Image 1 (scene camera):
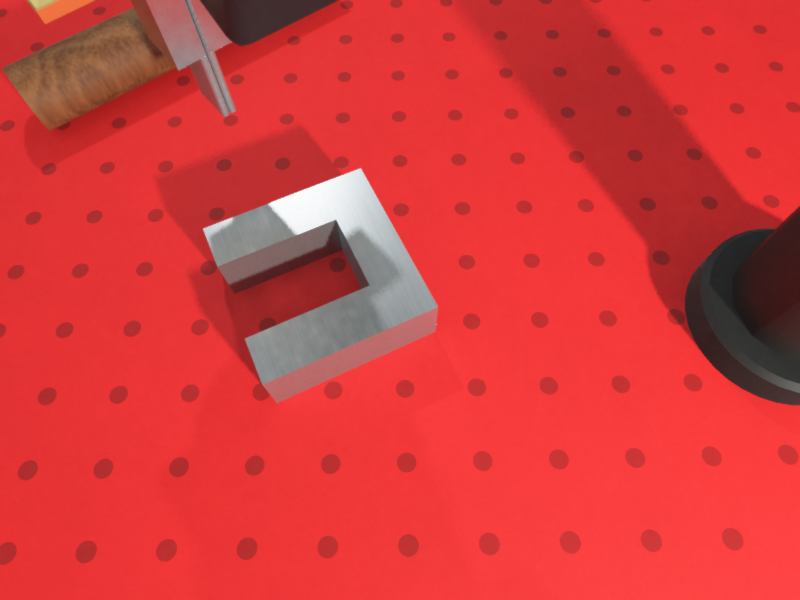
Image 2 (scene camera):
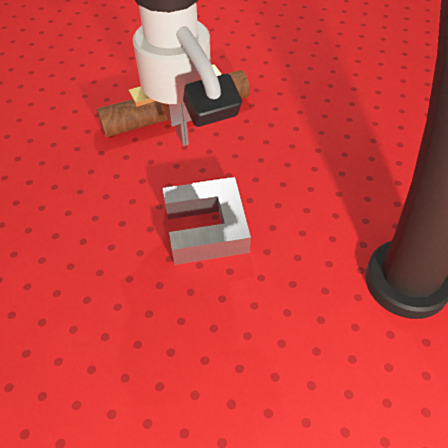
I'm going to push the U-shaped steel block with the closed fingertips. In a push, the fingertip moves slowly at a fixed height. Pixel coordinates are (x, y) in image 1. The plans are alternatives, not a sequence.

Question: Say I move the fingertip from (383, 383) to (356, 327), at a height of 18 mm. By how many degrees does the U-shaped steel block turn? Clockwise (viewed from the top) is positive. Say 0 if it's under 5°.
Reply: 0

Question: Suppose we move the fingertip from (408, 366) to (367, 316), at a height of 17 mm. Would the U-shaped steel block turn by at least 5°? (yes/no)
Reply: no
